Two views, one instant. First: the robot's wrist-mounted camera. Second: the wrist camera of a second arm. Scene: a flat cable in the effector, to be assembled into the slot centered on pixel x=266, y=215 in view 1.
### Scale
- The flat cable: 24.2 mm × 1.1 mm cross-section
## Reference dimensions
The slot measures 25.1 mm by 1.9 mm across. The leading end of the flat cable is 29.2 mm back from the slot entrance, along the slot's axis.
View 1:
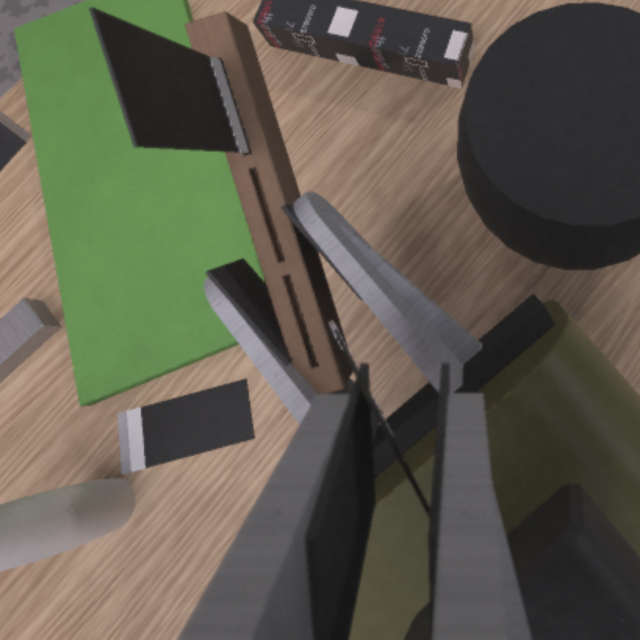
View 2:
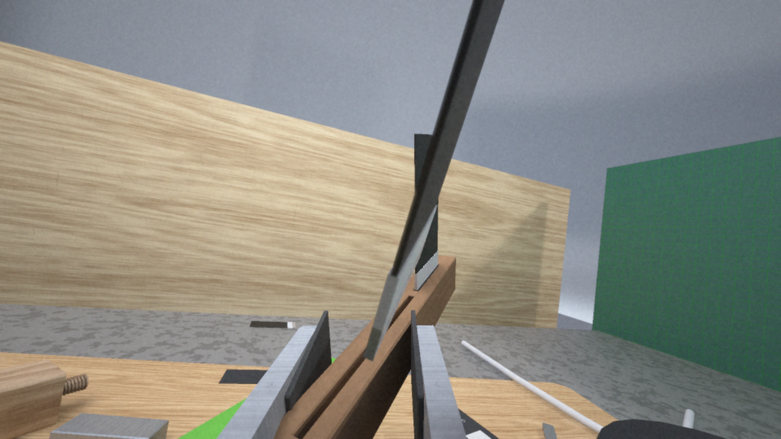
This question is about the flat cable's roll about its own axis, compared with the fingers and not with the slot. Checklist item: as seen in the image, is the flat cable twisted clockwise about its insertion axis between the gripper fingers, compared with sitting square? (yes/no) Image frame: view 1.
No
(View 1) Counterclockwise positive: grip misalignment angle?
+27°
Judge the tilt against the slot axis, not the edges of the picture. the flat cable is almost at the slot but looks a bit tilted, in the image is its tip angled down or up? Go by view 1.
its tip is angled down.
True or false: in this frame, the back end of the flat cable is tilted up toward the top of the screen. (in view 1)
True
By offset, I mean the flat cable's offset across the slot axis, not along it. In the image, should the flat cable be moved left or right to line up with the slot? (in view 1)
Left
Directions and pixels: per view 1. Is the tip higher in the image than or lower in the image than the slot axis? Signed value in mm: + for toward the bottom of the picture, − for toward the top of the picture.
30.4
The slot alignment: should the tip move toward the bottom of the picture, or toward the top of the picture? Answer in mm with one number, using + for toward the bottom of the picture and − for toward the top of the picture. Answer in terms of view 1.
-30.4
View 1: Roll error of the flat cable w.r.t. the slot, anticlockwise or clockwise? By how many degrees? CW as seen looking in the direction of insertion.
10 deg anticlockwise
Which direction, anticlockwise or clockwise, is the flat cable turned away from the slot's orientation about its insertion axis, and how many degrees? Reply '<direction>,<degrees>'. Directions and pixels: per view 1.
anticlockwise,10
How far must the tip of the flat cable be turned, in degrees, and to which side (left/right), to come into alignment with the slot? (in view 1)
17 degrees, right
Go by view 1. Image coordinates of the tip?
(357, 371)
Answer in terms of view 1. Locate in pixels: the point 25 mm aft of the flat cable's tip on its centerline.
(375, 408)
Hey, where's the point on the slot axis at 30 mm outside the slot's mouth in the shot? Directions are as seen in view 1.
(218, 227)
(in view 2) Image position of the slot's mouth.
(395, 314)
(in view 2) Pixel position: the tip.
(399, 294)
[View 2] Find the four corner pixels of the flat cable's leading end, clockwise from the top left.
(413, 255), (419, 258), (372, 361), (363, 357)
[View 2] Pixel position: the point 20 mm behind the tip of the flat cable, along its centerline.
(445, 150)
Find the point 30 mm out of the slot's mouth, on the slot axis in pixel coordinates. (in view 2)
(393, 216)
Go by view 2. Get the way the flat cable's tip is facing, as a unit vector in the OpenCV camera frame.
[-0.25, 0.89, 0.38]
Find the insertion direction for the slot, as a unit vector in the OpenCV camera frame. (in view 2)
[0.02, 0.97, 0.25]
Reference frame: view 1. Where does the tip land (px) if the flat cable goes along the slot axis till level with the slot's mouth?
(377, 332)
